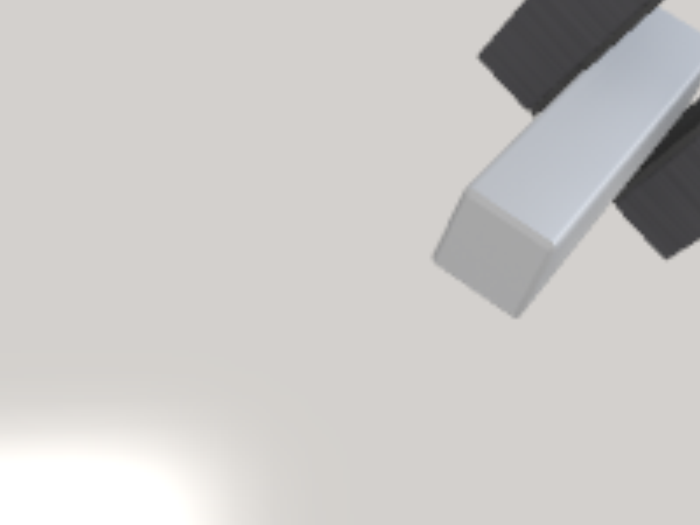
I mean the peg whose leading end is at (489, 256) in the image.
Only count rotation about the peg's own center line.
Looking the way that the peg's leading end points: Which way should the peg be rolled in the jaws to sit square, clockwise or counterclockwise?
Counterclockwise
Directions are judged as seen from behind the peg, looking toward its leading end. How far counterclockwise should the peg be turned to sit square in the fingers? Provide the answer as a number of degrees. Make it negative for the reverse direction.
18
